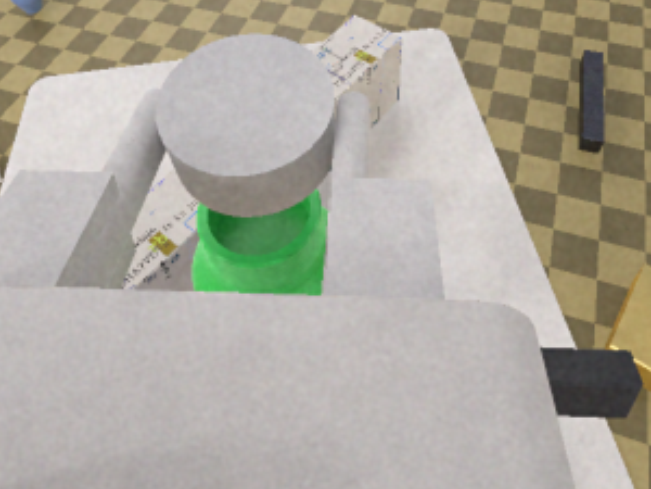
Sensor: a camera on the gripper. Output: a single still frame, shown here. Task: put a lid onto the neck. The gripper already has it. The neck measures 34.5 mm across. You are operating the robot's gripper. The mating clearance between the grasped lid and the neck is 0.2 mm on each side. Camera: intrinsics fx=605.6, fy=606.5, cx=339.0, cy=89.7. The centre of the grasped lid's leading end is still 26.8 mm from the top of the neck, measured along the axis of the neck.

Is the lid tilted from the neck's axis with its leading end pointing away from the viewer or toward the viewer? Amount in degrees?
Away, 5°
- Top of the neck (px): (258, 208)
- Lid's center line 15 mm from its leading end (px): (247, 106)
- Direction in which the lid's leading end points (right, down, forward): [0.02, 0.62, 0.78]
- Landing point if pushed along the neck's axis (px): (269, 204)
